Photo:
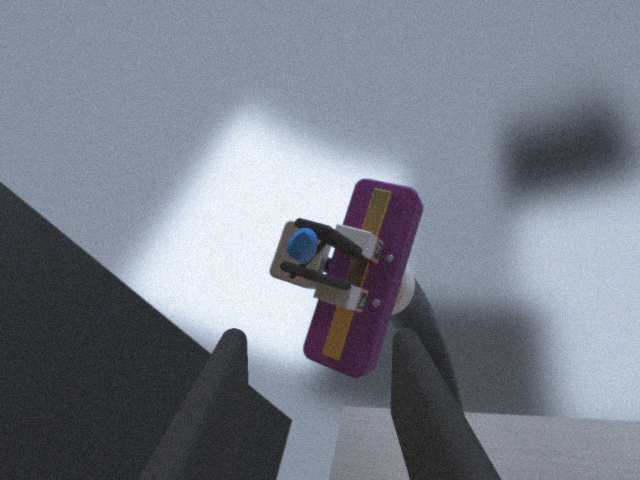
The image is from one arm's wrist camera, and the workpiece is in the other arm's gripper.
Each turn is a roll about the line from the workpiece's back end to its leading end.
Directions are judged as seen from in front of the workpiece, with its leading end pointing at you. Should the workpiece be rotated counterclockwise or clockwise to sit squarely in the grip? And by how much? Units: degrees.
Counterclockwise, 26°

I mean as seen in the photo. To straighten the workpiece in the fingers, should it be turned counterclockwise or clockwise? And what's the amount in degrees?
Counterclockwise, 26°

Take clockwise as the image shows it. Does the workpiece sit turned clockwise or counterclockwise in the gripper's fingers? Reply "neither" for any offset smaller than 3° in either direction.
Clockwise
